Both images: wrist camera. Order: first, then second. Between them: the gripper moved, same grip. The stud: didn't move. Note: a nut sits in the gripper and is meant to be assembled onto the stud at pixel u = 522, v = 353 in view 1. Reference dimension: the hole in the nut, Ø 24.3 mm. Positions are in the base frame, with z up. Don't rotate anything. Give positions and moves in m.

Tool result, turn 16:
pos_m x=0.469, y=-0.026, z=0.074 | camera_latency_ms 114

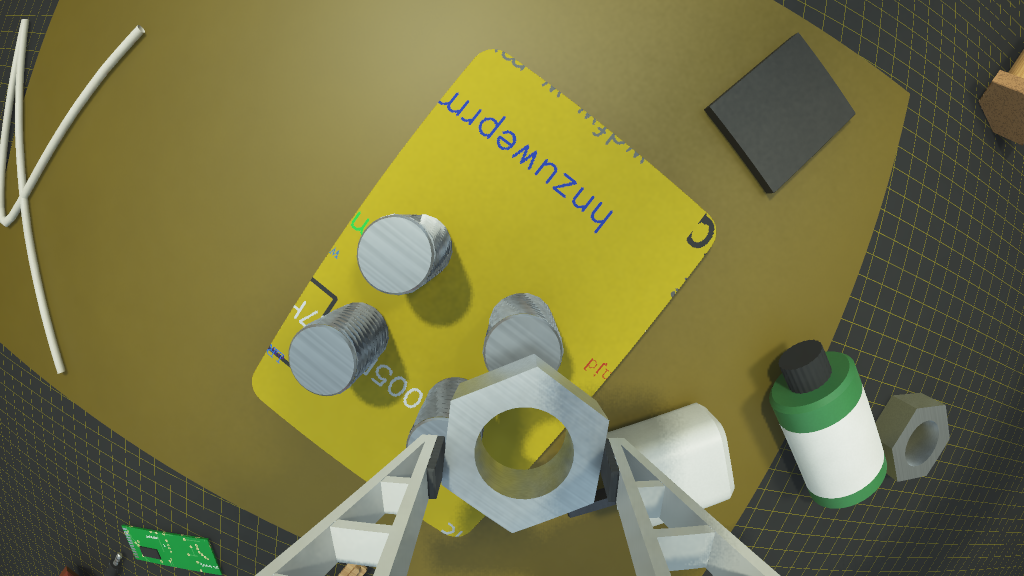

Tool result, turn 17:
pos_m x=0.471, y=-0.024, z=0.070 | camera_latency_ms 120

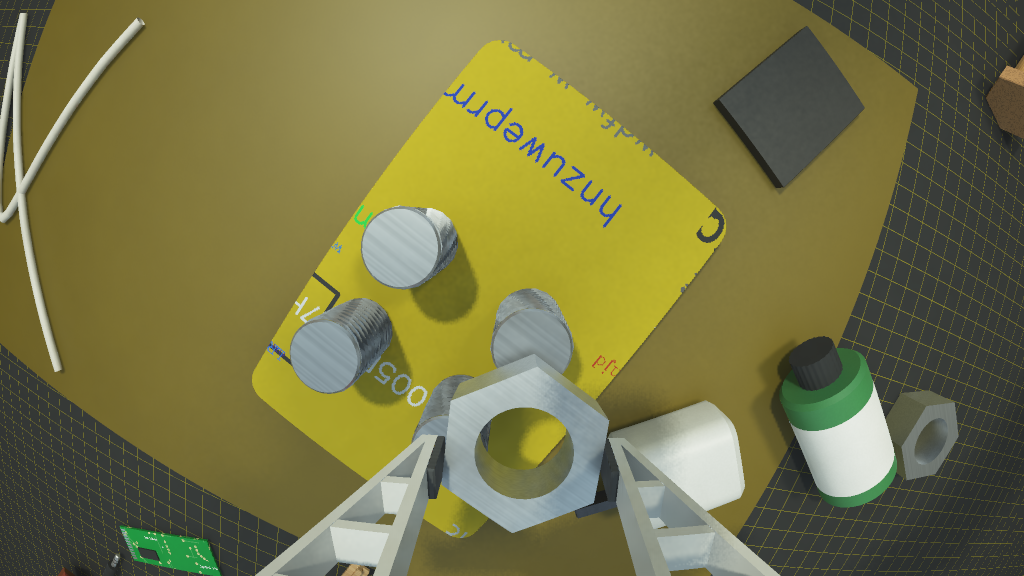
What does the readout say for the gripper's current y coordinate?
-0.024

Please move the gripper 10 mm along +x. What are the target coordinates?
x=0.481, y=-0.024, z=0.070
